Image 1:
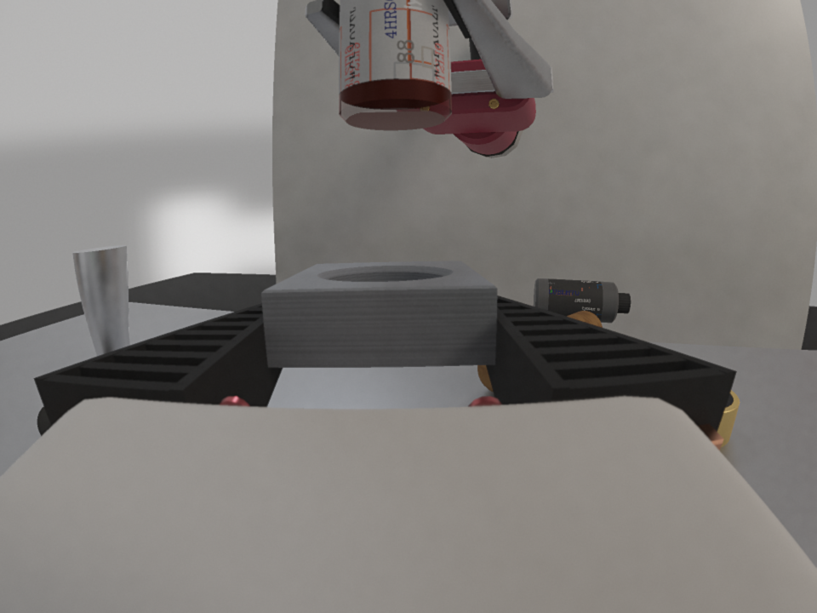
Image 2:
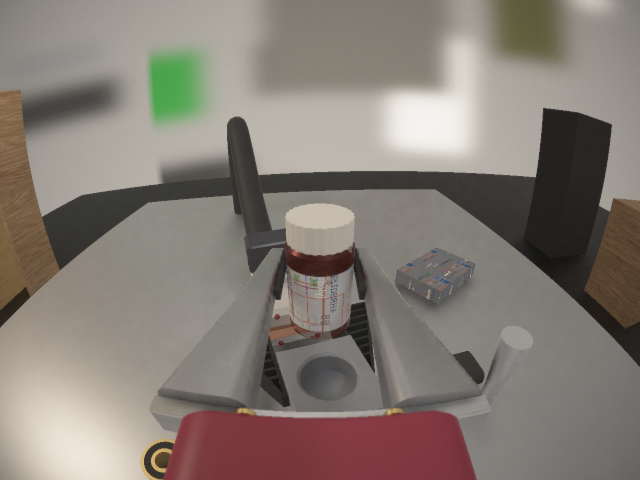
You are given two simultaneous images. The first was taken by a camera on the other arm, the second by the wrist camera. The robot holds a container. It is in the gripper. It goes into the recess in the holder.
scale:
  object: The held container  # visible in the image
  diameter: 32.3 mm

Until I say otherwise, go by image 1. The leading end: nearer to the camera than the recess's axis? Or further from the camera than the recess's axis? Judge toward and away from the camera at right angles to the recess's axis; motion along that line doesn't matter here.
nearer
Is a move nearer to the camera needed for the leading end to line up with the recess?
no
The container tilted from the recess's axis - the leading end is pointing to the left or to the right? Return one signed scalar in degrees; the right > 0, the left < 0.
0
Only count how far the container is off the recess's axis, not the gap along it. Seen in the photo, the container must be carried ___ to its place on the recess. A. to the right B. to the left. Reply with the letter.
B
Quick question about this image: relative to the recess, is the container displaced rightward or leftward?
It's displaced rightward.
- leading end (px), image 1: [395, 120]
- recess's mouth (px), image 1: [385, 272]
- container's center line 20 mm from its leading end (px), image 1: [394, 57]
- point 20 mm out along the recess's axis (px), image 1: [383, 205]
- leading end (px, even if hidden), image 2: [320, 321]
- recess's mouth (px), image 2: [328, 375]
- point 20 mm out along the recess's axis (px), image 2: [329, 355]
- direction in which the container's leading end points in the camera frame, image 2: [0.00, 0.90, 0.44]
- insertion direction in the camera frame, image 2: [0.00, 0.90, 0.44]
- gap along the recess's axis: 45 mm
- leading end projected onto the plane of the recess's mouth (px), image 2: [320, 371]
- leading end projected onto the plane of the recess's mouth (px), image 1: [398, 274]
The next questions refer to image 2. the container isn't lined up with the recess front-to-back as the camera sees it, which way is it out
back, away from the camera
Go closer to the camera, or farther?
Closer.
